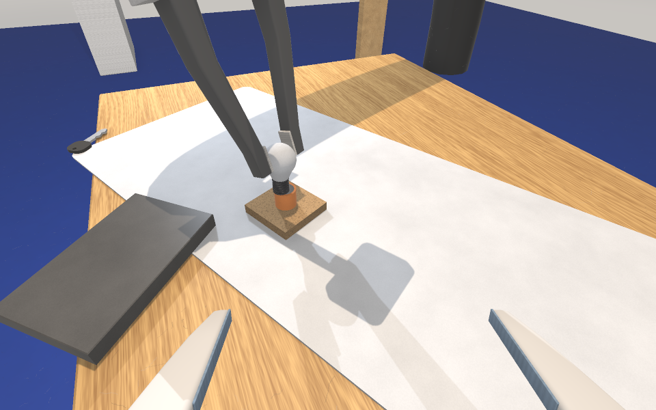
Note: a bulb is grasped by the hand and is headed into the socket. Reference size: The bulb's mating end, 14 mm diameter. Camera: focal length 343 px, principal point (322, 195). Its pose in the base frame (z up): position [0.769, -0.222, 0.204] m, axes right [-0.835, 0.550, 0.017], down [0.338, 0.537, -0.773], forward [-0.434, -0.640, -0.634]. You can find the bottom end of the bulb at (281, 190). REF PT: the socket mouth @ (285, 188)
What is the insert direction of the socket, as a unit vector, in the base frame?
[0.00, 0.00, -1.00]
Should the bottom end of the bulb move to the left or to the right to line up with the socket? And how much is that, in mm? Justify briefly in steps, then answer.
Leading end at (281, 190), socket at (285, 188)
Gap along the axis ≈ 0.4 mm
Pushed straight in, it lands at (281, 190)
Its miss has a component of 4.1 px to the left
Scale that way ≈ 1.2 px/mm
Offset = 4.1 / 1.2 = 3.4 mm
=> right, 3.4 mm
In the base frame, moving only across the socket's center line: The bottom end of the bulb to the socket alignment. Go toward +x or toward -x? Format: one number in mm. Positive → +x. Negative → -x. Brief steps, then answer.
Move to the right ≈ 3.4 mm, along [-0.90, 0.44, 0.00]
Move further from the camera ≈ 2.5 mm, along [-0.44, -0.90, 0.00]
x: 3.4 × -0.9 + 2.5 × -0.44 = -4.2 mm
=> -4.2
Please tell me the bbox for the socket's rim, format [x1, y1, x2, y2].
[275, 183, 293, 194]
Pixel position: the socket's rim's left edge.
(275, 189)
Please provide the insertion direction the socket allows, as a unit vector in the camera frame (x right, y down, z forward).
[-0.02, 0.77, 0.63]
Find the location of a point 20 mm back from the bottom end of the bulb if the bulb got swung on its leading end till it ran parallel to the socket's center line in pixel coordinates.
(279, 170)
